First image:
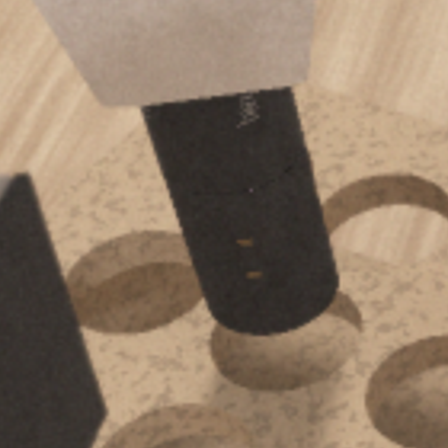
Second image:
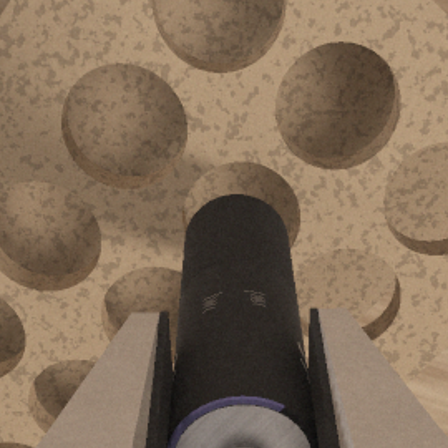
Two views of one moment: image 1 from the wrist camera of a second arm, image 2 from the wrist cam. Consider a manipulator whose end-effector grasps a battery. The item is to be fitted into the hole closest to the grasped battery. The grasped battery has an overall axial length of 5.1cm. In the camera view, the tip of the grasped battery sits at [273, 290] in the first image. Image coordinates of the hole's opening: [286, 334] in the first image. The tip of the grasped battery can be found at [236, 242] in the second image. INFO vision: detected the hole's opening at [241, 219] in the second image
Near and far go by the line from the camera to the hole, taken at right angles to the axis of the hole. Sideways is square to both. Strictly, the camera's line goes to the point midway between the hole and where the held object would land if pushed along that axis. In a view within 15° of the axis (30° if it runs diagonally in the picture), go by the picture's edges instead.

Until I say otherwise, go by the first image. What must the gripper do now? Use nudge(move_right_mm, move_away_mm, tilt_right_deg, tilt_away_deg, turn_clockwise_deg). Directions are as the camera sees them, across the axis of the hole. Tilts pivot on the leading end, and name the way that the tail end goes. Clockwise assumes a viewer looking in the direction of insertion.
nudge(0.0, 0.8, 0, 0, 0)
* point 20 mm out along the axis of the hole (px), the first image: [248, 206]
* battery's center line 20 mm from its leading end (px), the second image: [238, 311]
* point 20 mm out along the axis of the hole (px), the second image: [244, 279]
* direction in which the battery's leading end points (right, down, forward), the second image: [-0.04, -0.56, 0.83]
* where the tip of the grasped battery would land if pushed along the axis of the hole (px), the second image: [236, 220]
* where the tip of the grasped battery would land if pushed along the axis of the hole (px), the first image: [288, 339]
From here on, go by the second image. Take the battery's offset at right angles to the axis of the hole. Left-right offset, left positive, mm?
0.8 mm
